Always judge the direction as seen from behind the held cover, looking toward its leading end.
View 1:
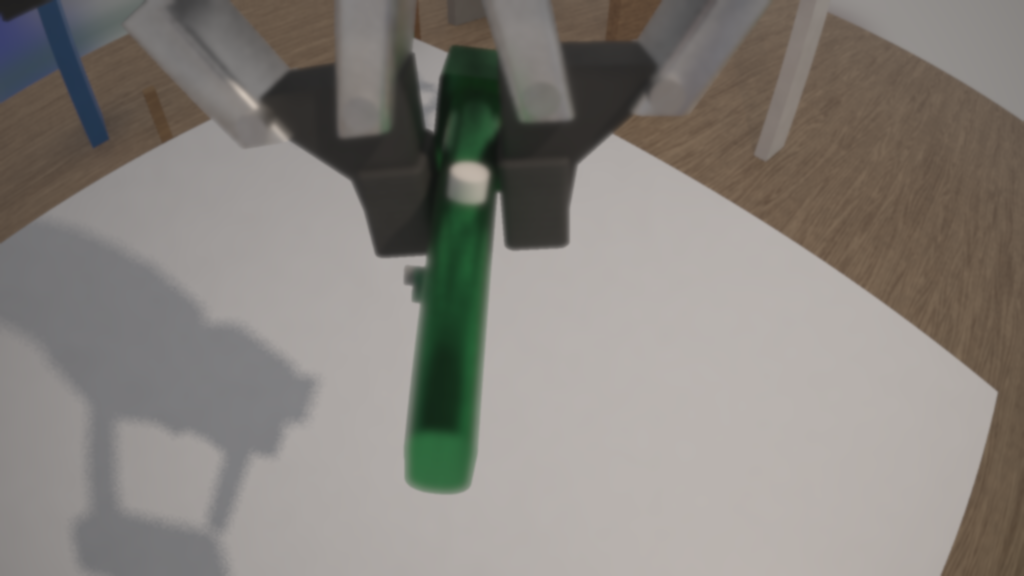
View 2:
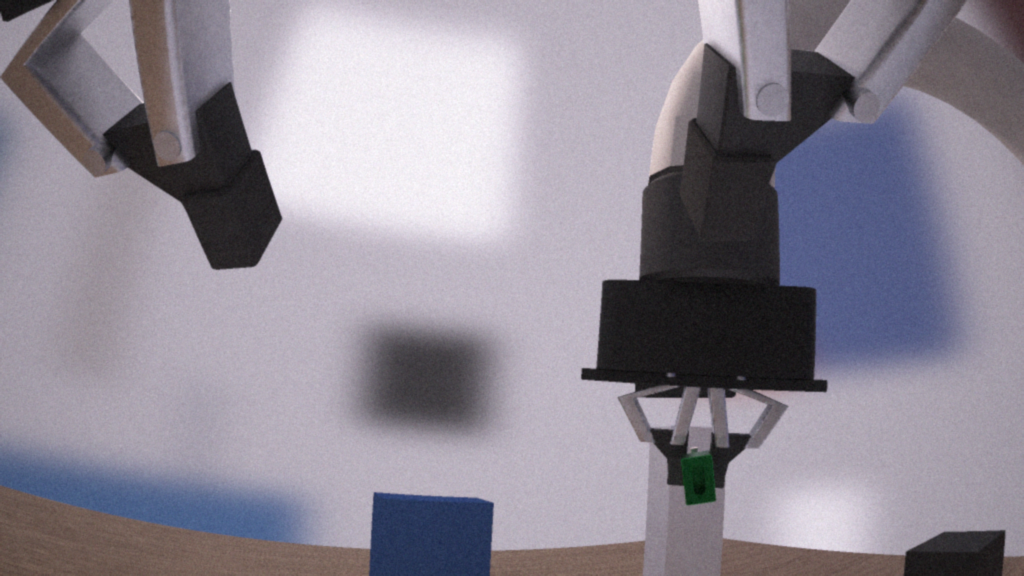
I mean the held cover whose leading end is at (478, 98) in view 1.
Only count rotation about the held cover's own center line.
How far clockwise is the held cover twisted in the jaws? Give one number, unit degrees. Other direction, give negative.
12
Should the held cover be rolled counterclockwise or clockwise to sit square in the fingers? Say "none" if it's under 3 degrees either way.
Counterclockwise
